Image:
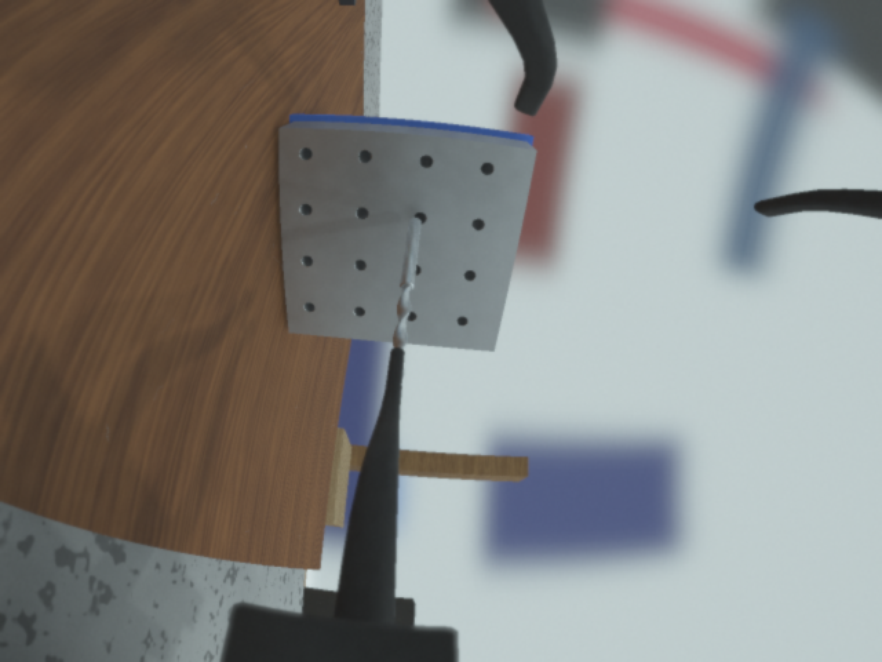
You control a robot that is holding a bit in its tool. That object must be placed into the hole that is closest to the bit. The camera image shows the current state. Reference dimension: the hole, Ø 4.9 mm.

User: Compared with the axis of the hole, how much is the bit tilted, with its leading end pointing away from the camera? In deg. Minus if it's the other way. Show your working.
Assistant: Leading end at [415, 221]
50 mm back along its center line: [401, 331]
If it were straight, that would be at [406, 283]
The difference has a component of 54.5 px away from the camera
At about 2.93 px/mm, that's 54.5 / 2.93 = 18.6 mm
Its back end leans asin(18.6 / 50) = 22° that way, so its leading end points towards the camera
So: -22
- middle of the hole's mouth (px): [420, 218]
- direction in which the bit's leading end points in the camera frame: [0.05, -0.83, 0.56]
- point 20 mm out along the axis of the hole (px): [417, 237]
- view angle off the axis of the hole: 20 deg
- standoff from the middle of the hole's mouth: 4.3 mm
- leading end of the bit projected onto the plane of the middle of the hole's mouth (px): [415, 217]
